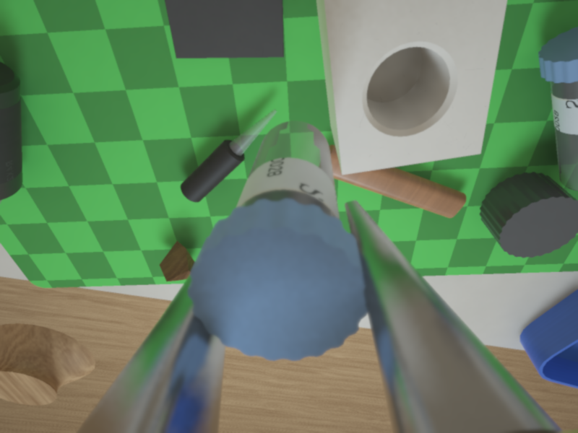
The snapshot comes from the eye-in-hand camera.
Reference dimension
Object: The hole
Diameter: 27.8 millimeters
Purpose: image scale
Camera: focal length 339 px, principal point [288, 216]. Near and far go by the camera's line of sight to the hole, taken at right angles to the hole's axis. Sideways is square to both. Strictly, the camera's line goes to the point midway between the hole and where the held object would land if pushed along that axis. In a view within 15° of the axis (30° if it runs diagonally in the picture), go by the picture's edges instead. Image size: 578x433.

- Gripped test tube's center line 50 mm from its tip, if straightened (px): [296, 252]
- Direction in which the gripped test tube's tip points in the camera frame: [0.06, -0.51, 0.86]
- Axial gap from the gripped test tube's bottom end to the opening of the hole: 8 mm
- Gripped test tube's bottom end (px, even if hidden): [294, 155]
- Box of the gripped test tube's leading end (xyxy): [263, 123, 326, 183]
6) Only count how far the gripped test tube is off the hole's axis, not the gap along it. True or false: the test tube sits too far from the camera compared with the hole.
True
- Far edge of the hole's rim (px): [417, 128]
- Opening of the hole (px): [409, 93]
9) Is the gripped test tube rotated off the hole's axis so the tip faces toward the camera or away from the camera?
Away
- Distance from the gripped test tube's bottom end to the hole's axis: 43 mm
